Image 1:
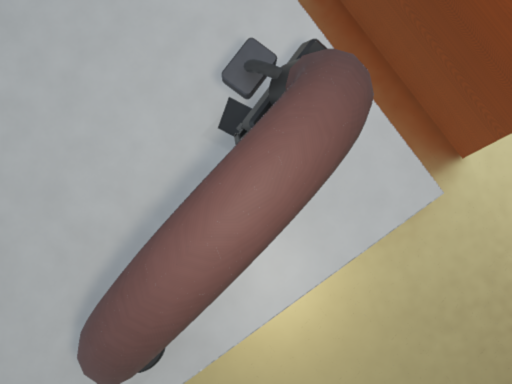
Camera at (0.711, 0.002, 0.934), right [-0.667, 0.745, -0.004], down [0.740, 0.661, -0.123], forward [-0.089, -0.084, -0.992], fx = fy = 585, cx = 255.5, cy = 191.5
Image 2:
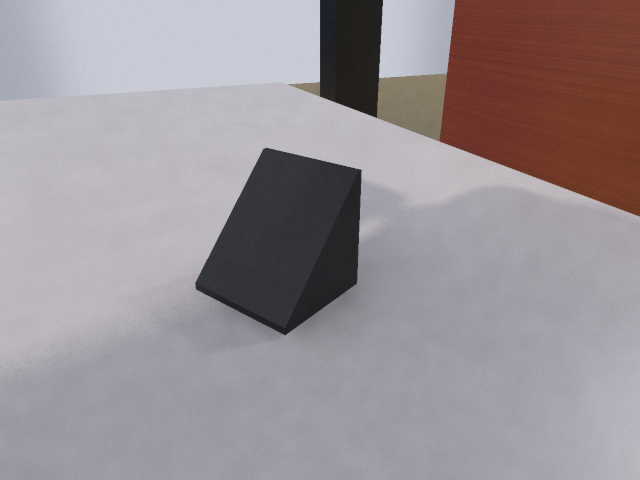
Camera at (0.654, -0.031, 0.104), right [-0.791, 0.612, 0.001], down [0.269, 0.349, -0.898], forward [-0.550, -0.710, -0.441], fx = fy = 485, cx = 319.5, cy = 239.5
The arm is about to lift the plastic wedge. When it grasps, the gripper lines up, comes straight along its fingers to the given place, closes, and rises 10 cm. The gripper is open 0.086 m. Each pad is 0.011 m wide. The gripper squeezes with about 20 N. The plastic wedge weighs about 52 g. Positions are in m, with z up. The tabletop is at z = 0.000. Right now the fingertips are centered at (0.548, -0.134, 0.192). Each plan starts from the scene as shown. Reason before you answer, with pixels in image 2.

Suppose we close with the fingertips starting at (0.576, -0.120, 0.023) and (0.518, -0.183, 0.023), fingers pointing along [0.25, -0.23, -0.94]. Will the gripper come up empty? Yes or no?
Open fingertips: (345, 311) and (351, 202)
Their height above the table: 0.023 m
Way in: clear.
The fingers overlap it by 0.025 m from their tips.
They meet a corner or a slope.
That's too steep for friction to hold.
Answer: Yes

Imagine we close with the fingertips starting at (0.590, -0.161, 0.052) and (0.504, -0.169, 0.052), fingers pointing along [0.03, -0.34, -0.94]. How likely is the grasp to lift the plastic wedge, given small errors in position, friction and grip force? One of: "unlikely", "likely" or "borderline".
Open fingertips: (225, 188) and (400, 140)
Their height above the table: 0.052 m
Way in: clear.
Between the pads: nothing. They close 0.002 m short of it.
Answer: unlikely
